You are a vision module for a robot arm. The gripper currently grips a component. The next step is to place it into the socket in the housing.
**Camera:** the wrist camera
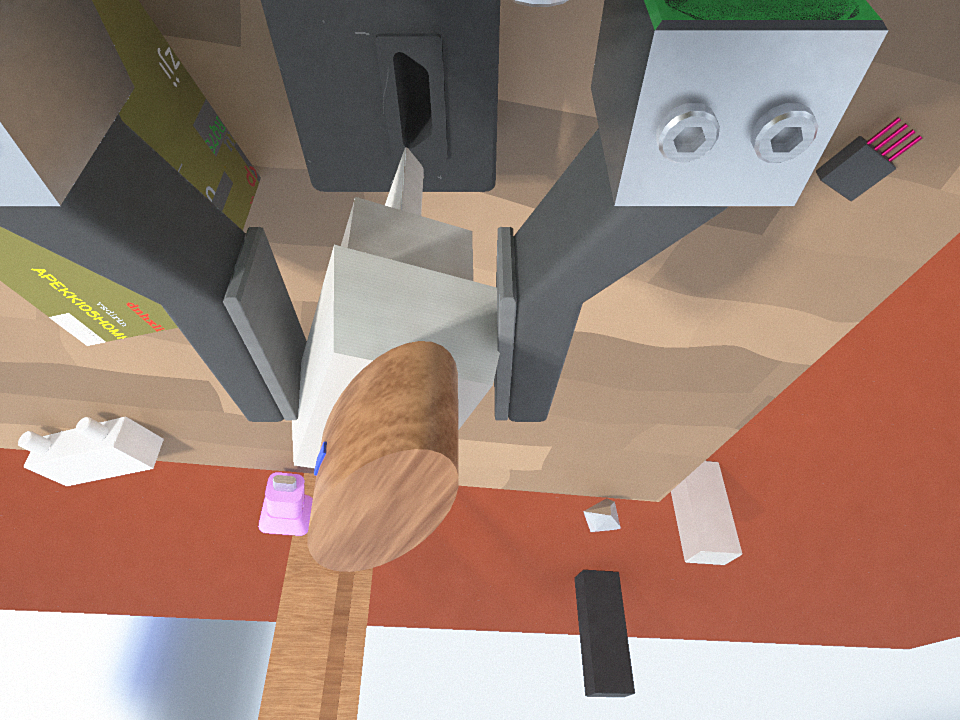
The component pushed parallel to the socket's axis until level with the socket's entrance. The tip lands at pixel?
(411, 116)
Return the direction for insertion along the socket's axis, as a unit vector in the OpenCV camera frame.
[0.00, -0.81, 0.59]
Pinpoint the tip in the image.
(402, 189)
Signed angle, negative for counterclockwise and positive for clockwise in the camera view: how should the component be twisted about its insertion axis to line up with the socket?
-22°
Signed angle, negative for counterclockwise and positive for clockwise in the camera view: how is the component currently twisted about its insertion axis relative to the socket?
22°
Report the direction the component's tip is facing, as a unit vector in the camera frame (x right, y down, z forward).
[-0.02, -0.81, 0.58]
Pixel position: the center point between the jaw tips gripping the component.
(399, 386)
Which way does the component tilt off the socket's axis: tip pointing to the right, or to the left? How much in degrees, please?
left, 1 degree
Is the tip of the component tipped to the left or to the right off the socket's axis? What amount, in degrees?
left, 1 degree
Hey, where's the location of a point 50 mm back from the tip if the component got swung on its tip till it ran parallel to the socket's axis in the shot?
(377, 400)
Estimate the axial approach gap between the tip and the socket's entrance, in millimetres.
26.0 mm
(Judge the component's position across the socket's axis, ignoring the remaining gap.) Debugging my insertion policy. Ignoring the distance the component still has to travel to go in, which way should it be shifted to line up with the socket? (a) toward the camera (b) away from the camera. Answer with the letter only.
a
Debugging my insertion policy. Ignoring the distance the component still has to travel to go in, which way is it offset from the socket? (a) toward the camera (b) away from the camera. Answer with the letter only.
b
